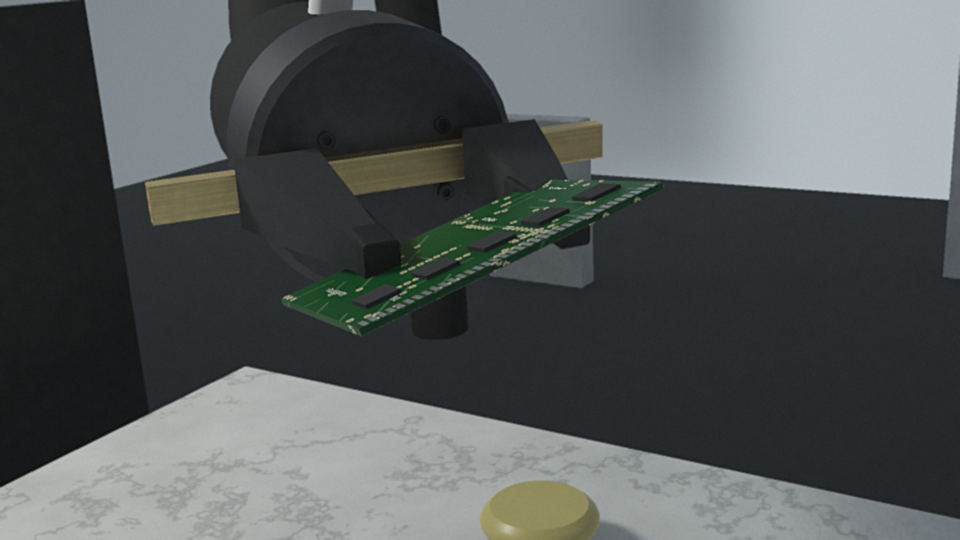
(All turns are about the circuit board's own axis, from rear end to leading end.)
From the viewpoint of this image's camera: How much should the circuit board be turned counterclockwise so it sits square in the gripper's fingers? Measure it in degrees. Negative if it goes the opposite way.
-14
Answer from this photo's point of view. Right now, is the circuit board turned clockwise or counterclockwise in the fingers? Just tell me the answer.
Counterclockwise
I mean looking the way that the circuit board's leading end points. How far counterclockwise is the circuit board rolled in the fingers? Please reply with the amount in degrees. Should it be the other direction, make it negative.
-14
